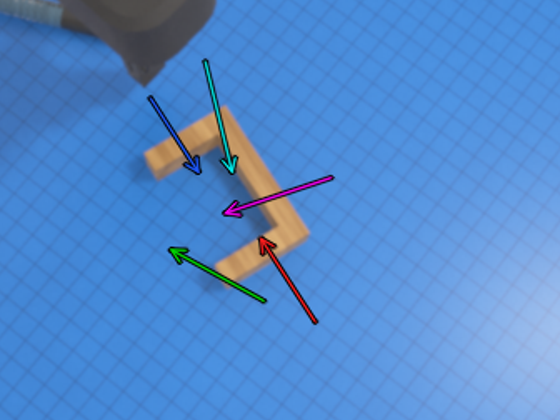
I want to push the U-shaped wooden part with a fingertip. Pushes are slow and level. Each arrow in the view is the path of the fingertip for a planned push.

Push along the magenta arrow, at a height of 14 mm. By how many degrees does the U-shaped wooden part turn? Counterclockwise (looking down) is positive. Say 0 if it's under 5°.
-33

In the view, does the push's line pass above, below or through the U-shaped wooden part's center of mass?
Below it

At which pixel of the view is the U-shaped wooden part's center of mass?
[237, 190]

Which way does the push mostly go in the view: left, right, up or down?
left
